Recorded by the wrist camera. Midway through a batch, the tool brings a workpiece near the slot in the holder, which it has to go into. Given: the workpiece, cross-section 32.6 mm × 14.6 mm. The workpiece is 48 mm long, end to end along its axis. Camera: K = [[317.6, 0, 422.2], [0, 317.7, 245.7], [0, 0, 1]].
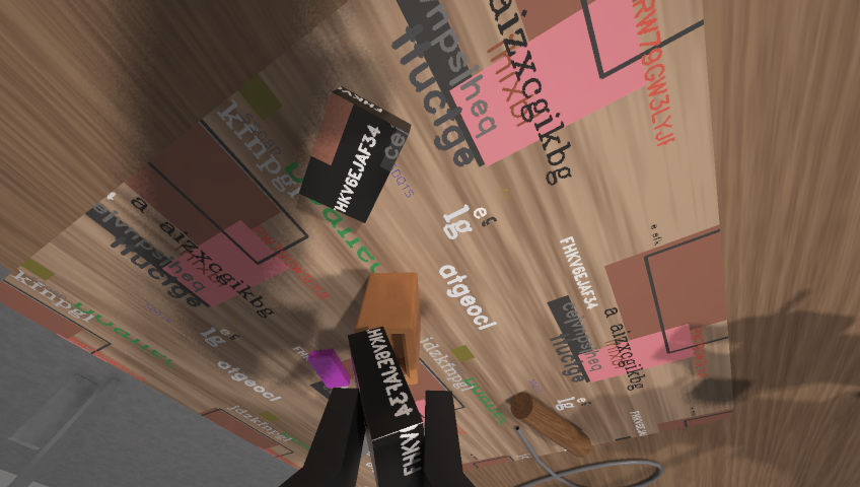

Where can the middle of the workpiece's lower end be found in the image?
(369, 362)

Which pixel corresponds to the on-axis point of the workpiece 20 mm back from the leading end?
(380, 398)

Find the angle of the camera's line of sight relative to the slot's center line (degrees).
54.5 deg

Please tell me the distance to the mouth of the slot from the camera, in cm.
17.8 cm

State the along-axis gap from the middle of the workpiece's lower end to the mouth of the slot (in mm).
21.0 mm

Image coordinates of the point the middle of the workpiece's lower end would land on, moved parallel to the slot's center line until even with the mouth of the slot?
(377, 324)

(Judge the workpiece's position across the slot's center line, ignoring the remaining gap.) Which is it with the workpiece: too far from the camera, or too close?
Too close to the camera, 25.1 mm.

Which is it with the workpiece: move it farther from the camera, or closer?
Move it farther from the camera, 25.1 mm.

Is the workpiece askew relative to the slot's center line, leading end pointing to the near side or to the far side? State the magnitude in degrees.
far side, 17.2 deg

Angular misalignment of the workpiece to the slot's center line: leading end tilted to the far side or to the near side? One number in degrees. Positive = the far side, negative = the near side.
+17.2

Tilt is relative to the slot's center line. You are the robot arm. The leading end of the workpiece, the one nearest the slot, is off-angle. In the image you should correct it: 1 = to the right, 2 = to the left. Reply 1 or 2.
1

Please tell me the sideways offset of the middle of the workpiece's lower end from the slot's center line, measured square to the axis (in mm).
26.4 mm
